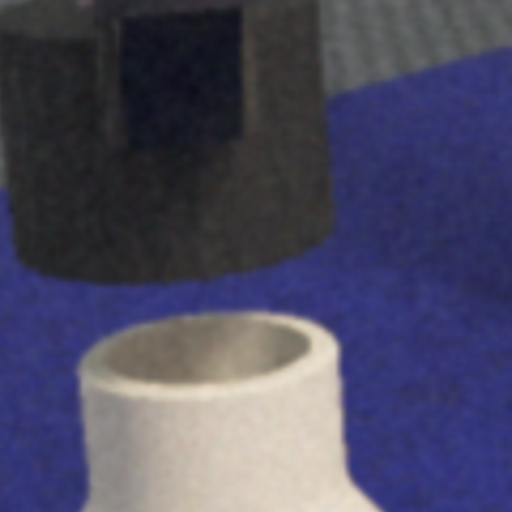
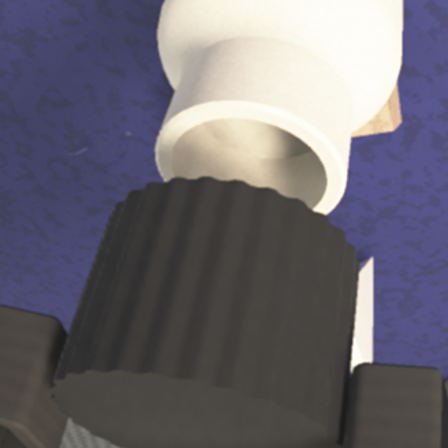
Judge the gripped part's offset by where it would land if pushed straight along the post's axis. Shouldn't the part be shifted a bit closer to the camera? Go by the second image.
Yes
